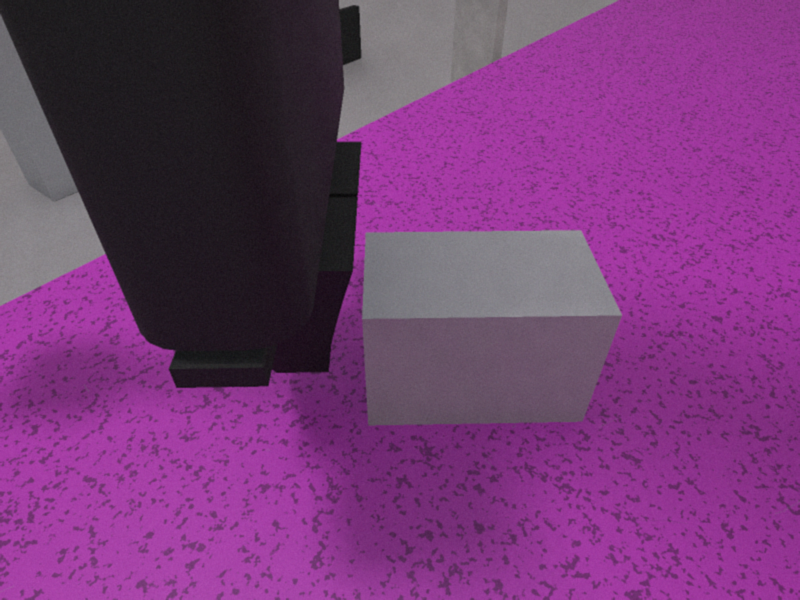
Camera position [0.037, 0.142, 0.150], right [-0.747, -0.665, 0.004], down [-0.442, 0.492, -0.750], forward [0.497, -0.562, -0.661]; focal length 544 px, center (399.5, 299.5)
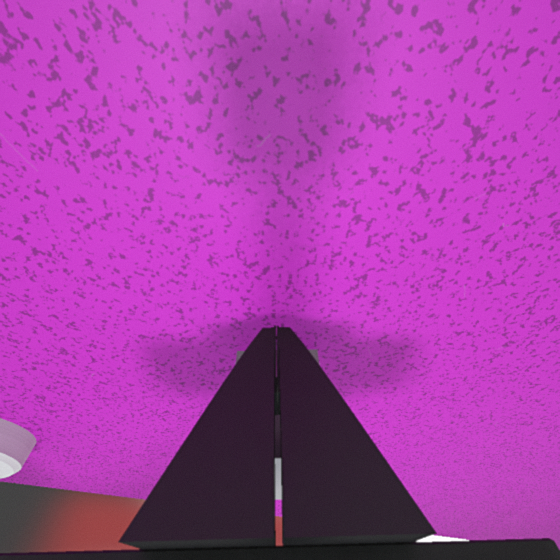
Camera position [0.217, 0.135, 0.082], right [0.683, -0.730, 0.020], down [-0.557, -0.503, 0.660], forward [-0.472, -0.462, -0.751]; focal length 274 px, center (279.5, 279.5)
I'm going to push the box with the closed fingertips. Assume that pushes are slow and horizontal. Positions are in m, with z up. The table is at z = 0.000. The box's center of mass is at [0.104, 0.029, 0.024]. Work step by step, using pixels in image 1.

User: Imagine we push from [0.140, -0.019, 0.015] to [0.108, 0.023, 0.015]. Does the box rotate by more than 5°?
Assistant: Center of mass: [474, 327]
Path: [468, 244] to [472, 332]
The line of the push goes through the center of mass.
That leaves almost no lever to turn it.
Answer: No.
